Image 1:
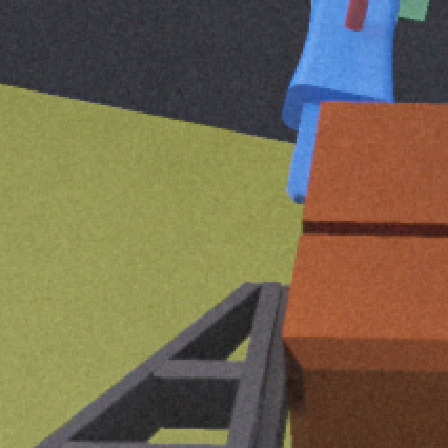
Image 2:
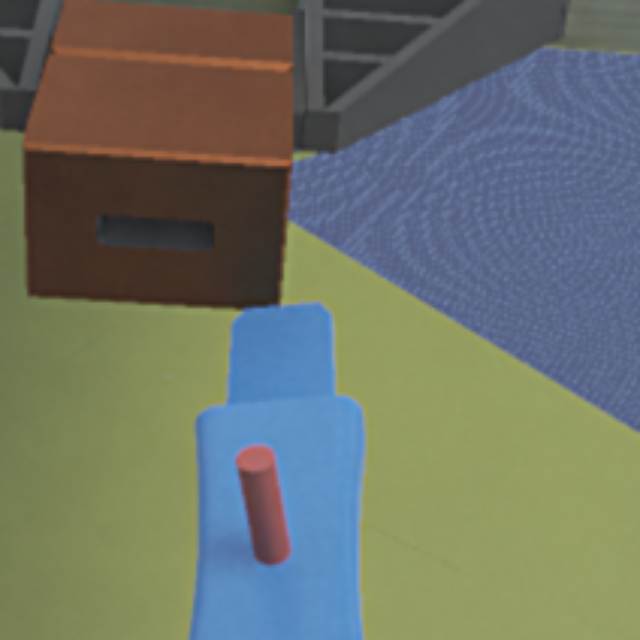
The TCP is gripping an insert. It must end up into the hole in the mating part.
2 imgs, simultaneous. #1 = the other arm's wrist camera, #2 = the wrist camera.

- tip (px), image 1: [324, 203]
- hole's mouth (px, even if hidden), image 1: [430, 158]
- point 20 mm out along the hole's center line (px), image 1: [433, 46]
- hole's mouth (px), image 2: [155, 233]
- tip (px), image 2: [282, 311]
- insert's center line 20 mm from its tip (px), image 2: [280, 470]
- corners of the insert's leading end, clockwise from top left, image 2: [244, 309], [319, 302], [321, 314], [246, 321]
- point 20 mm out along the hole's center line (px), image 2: [135, 377]
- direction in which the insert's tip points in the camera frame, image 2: [-0.01, -0.61, 0.79]
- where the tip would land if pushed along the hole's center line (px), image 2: [282, 310]
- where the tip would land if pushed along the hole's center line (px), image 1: [324, 205]

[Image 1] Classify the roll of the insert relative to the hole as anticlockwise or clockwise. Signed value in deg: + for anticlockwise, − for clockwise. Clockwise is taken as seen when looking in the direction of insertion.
11.3

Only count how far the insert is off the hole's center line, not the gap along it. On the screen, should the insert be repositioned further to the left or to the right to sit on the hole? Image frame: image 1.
It should be repositioned further to the right.

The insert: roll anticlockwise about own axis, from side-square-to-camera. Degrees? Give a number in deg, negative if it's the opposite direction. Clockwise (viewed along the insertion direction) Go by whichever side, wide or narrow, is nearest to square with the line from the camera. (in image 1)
2.9

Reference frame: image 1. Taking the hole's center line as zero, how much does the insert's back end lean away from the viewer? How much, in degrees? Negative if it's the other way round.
2.5

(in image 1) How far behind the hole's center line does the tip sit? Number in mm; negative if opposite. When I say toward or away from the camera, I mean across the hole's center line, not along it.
8

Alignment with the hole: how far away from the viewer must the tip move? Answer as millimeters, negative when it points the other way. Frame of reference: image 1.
-8

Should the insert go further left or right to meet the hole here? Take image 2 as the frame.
left

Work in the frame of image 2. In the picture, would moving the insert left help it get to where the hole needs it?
Yes
